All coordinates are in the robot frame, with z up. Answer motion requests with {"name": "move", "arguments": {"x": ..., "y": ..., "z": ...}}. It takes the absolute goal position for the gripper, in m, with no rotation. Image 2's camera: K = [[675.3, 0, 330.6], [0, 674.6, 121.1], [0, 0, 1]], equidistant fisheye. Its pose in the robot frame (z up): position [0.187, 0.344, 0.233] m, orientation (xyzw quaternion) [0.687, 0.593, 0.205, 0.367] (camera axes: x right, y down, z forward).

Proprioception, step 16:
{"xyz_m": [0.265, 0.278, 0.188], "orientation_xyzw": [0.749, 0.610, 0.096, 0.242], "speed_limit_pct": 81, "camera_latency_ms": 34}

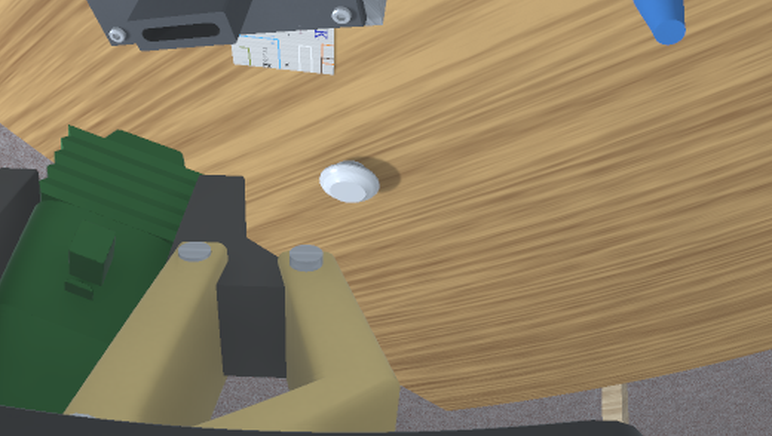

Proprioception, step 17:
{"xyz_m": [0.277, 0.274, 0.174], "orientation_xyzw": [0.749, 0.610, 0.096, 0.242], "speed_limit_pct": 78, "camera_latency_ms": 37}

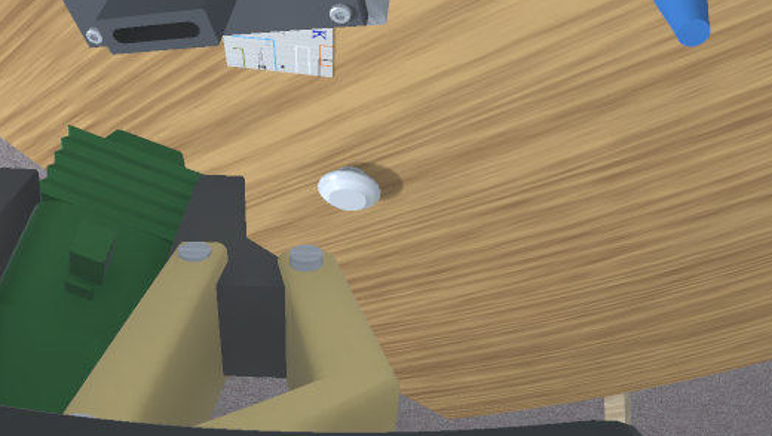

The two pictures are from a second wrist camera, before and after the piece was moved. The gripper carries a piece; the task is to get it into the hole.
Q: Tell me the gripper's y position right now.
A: 0.274
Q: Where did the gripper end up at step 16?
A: [0.265, 0.278, 0.188]
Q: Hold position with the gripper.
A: {"name": "move", "arguments": {"x": 0.277, "y": 0.274, "z": 0.174}}
